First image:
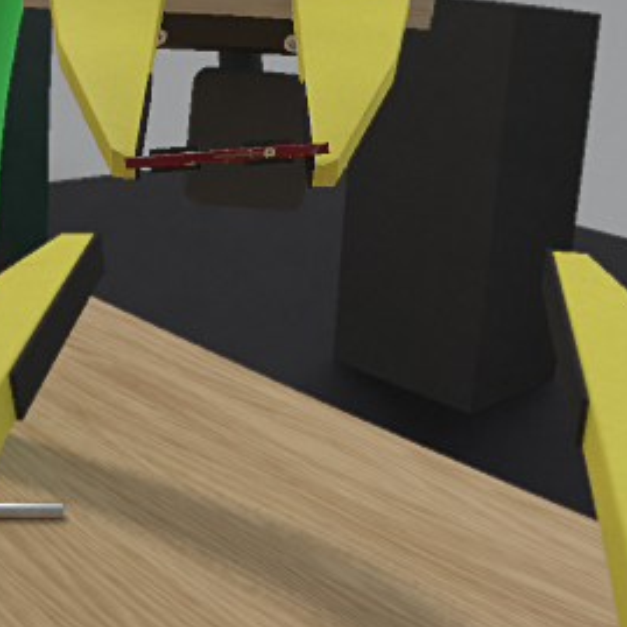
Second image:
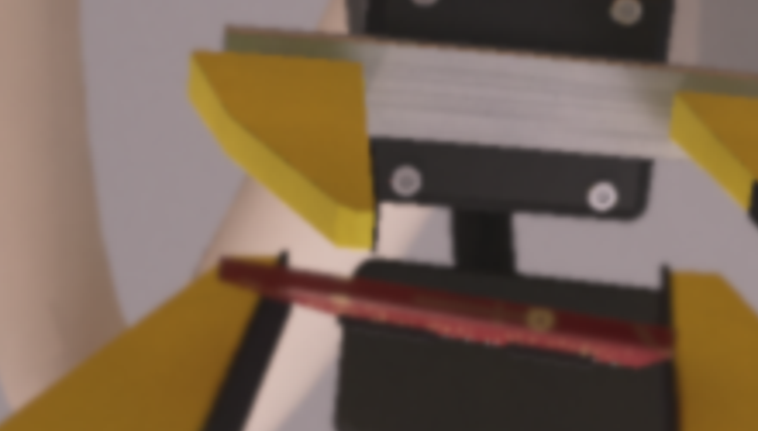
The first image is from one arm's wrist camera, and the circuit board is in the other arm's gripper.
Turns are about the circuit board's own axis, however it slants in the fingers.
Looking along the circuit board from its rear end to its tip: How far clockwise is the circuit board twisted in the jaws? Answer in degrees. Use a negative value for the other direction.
7
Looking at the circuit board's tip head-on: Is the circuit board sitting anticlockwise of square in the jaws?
yes
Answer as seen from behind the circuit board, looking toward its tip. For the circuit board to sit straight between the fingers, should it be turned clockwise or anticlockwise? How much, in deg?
7 degrees anticlockwise
